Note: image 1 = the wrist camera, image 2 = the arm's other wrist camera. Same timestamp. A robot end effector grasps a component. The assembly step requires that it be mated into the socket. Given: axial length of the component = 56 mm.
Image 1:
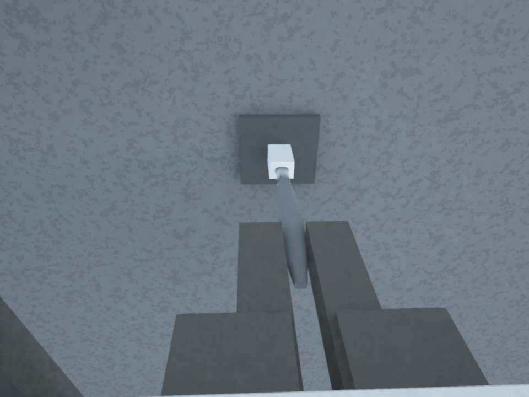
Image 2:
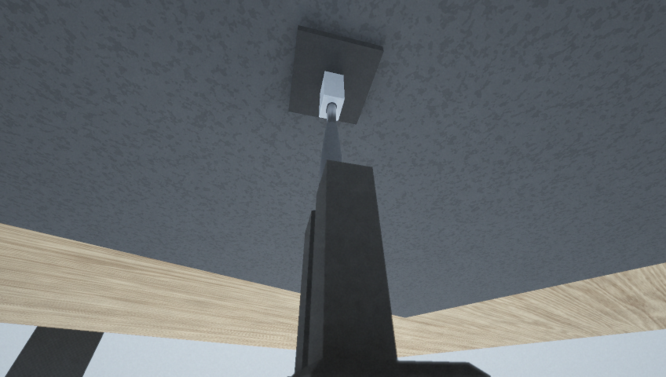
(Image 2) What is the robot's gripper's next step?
It's lined up and straight, so slide it straight in.
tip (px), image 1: (281, 171)
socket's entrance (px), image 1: (281, 170)
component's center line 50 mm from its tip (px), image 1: (297, 267)
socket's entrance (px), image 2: (331, 108)
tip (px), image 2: (331, 109)
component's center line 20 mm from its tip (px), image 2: (331, 152)
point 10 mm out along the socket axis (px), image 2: (331, 128)
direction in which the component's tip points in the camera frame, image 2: [0.00, -0.78, 0.62]
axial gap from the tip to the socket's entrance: 0.1 mm
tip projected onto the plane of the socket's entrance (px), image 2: (331, 108)
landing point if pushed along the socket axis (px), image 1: (281, 170)
